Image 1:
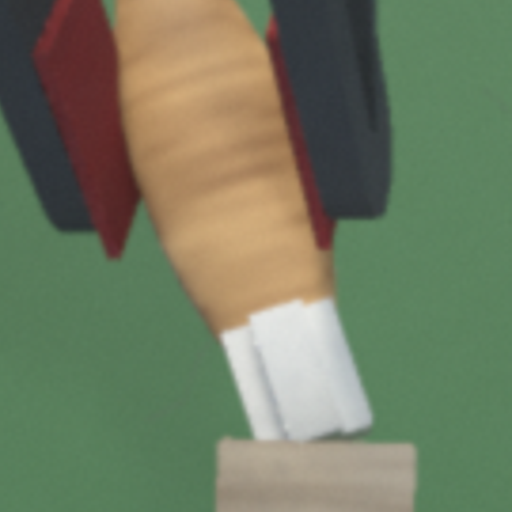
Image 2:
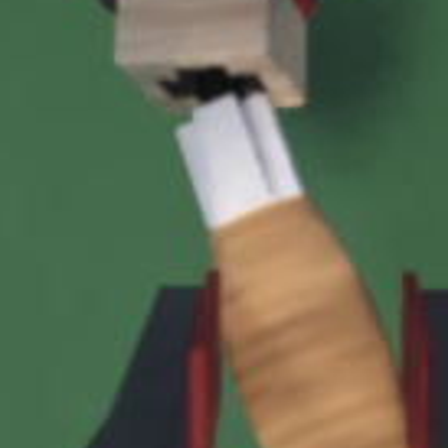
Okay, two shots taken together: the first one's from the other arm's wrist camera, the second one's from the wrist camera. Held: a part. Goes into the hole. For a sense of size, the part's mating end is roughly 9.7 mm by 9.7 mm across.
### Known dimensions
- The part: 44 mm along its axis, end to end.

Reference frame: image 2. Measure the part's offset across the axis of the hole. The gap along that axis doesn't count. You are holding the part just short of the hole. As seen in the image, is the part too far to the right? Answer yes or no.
Yes
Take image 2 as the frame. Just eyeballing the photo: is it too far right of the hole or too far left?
It's too far right.
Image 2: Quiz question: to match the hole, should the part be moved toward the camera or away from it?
Toward it
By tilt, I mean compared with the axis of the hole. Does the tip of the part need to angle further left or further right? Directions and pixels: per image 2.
Further right
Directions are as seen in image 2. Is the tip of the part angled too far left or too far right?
Too far left
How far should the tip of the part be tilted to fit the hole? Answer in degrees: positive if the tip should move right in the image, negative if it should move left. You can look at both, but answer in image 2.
+19°
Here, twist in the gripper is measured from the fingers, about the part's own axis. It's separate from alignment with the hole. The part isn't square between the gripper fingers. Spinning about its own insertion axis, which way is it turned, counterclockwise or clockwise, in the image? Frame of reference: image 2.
counterclockwise
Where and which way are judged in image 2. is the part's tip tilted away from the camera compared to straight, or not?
yes
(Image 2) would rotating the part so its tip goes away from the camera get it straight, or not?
no
